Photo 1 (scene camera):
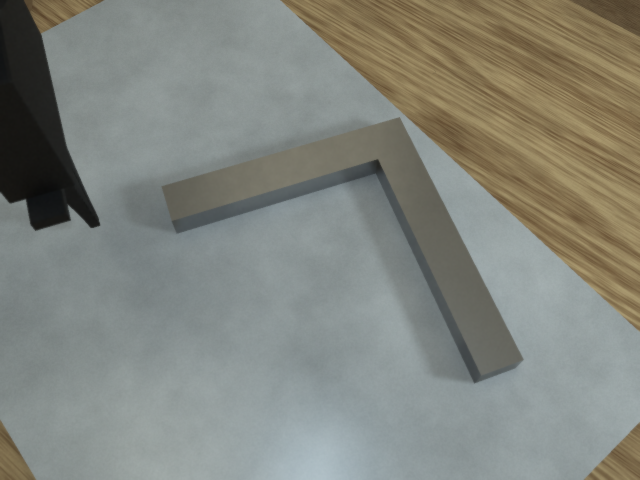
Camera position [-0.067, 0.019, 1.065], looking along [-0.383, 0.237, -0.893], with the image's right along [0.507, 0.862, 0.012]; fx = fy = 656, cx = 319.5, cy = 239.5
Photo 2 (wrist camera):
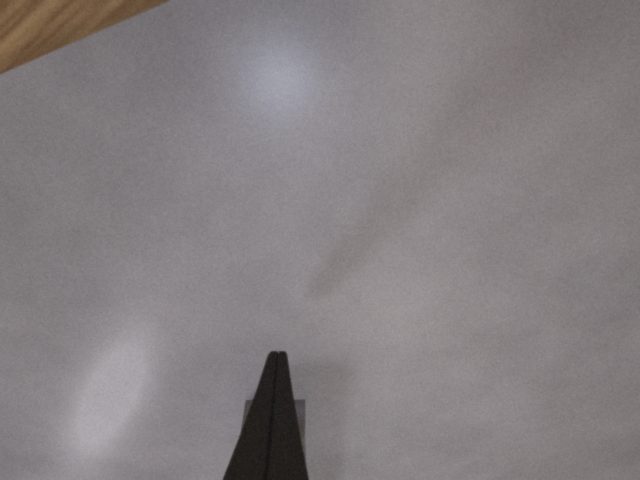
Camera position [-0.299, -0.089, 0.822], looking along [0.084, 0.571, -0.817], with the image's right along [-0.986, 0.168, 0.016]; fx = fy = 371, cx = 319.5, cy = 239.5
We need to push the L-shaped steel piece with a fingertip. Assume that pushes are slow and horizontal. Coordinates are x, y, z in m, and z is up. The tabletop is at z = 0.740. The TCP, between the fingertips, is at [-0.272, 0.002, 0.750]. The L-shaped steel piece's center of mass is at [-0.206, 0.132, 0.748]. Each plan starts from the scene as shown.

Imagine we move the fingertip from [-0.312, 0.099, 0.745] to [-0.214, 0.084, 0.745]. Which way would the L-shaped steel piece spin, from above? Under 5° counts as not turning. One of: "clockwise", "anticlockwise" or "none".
anticlockwise

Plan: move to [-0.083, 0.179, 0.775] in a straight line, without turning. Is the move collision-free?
Yes

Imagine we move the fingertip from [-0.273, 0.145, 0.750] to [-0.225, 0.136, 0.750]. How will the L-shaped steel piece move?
It slides along with almost no turn.

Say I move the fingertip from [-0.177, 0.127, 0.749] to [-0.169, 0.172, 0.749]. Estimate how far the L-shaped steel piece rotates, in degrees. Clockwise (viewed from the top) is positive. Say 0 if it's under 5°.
-11

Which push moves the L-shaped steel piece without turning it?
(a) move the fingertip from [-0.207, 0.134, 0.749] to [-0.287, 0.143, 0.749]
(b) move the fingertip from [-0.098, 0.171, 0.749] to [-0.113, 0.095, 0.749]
(a)

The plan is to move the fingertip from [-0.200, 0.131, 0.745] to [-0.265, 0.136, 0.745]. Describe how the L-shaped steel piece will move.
It slides along with almost no turn.

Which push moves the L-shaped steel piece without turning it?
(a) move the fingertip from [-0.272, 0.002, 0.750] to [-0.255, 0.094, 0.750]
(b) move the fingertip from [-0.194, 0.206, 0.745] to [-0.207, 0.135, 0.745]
(b)

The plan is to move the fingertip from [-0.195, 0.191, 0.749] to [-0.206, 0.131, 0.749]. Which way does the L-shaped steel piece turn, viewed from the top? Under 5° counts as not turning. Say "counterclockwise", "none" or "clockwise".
none

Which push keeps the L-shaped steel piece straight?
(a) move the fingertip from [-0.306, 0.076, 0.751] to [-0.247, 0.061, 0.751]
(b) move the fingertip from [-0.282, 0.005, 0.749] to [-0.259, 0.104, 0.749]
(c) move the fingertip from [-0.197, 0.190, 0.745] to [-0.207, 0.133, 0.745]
(c)

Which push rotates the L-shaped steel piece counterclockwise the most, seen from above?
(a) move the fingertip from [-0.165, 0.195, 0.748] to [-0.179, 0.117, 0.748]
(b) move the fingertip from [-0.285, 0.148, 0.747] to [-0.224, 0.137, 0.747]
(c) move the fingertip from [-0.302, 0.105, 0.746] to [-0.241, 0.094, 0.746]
(c)
